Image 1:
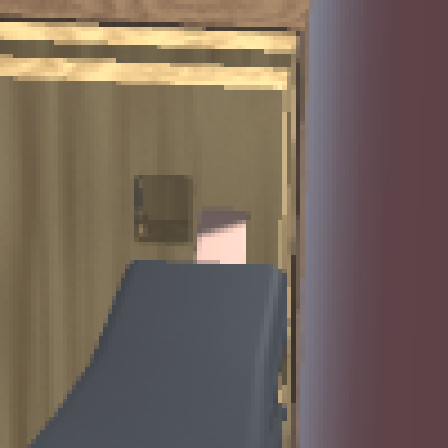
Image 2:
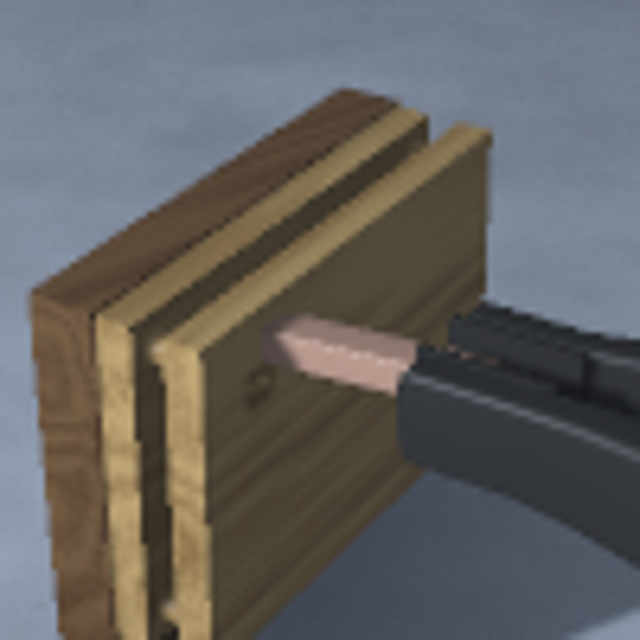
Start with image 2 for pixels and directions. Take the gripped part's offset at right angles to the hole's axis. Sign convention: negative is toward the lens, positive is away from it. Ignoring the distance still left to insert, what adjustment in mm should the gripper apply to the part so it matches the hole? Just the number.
1.7

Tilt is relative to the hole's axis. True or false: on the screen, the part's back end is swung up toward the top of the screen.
True

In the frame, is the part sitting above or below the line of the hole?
Above

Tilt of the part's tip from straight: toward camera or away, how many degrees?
Away, 3.4°

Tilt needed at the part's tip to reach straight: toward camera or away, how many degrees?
Toward, 3.4°
